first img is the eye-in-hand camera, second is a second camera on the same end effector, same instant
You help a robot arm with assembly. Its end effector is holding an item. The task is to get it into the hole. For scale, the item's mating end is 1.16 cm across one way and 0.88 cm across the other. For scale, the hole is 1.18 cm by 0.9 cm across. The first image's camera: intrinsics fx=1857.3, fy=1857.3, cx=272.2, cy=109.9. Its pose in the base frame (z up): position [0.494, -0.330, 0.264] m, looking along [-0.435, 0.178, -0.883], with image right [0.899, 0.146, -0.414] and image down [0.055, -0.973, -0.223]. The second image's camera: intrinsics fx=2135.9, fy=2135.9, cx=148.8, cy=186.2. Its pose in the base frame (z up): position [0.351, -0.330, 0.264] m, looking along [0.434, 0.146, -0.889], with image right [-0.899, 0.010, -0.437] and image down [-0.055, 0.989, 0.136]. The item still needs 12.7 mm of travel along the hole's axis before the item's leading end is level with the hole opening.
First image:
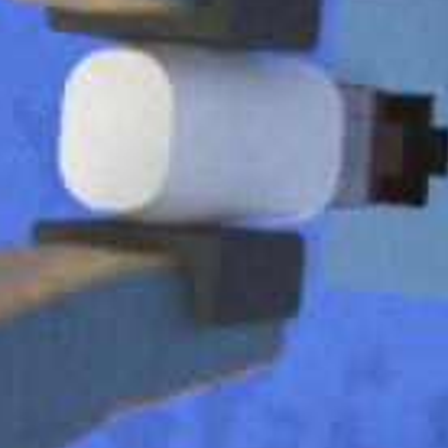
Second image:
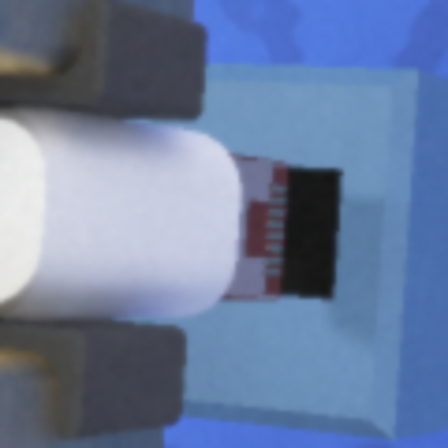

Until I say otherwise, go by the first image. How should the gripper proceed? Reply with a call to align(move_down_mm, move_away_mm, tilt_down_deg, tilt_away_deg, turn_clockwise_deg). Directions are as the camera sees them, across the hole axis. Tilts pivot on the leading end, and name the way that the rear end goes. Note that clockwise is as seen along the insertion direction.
align(0.0, -0.1, 0, 0, 0)

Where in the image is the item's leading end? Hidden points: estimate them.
[351, 146]

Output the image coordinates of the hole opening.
[400, 149]

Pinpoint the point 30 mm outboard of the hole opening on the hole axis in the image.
[275, 140]

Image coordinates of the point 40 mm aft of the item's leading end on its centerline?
[150, 132]

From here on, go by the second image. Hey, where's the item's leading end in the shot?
[249, 228]

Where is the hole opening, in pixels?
[303, 232]

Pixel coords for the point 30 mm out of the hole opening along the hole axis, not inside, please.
[161, 222]

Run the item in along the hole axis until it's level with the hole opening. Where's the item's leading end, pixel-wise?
[303, 232]

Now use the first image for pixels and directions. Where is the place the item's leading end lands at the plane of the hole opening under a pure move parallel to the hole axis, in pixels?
[399, 149]
